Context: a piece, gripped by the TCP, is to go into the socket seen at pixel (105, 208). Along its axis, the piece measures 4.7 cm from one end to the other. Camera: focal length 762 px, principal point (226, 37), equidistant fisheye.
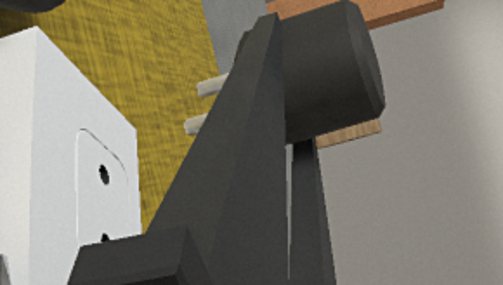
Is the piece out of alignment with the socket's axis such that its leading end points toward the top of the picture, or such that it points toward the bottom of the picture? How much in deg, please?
down, 1°
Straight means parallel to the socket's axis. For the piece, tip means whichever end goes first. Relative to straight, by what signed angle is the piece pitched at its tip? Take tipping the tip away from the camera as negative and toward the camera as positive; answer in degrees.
-2°
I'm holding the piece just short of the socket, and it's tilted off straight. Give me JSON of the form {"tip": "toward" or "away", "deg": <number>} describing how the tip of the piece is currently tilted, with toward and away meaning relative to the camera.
{"tip": "away", "deg": 2}
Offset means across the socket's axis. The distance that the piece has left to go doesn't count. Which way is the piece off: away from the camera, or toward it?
away
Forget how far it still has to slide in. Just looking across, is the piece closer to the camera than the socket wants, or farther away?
farther away
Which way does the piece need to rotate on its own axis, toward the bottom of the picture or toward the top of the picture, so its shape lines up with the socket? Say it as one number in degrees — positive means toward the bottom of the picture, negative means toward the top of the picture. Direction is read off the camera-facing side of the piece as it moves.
31
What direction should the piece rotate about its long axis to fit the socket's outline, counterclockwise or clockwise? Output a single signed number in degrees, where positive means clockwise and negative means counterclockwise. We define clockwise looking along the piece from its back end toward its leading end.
-31
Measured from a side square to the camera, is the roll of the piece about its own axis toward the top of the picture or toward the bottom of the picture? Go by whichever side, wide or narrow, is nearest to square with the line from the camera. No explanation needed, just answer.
down
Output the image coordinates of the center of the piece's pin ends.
(193, 109)
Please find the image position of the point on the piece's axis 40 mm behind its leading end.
(344, 62)
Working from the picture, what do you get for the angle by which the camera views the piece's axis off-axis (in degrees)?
71°
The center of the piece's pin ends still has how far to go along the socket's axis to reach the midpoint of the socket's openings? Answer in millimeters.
25.5 mm
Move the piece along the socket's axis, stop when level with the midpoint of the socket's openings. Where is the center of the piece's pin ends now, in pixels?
(103, 133)
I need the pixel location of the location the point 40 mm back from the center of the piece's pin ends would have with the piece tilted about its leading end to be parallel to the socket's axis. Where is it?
(346, 65)
